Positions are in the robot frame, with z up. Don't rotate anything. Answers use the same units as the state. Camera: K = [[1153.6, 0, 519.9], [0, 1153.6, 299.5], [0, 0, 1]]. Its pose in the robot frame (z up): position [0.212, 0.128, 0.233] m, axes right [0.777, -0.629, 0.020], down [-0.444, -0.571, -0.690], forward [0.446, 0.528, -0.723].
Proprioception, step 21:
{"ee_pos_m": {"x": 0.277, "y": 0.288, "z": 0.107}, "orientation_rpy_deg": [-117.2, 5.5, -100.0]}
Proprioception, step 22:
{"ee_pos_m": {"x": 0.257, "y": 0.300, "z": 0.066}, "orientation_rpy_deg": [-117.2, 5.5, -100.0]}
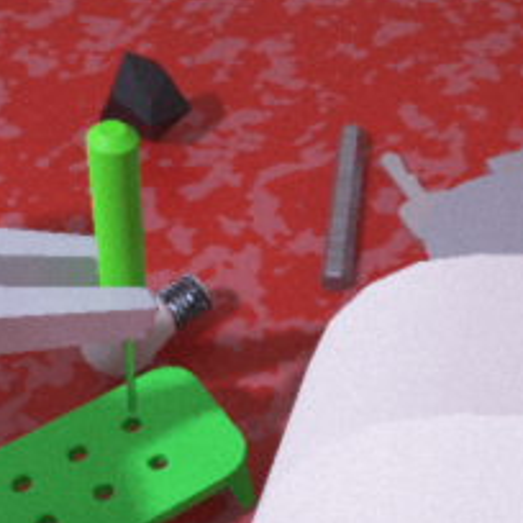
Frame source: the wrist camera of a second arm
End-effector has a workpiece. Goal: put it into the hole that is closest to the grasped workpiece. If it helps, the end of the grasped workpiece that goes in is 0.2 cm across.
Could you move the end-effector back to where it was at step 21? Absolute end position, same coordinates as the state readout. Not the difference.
{"x": 0.277, "y": 0.288, "z": 0.107}
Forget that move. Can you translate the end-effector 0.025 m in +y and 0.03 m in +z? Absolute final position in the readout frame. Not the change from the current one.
{"x": 0.257, "y": 0.325, "z": 0.096}
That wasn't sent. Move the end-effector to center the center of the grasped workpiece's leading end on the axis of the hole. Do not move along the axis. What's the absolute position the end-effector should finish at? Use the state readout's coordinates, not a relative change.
{"x": 0.257, "y": 0.303, "z": 0.066}
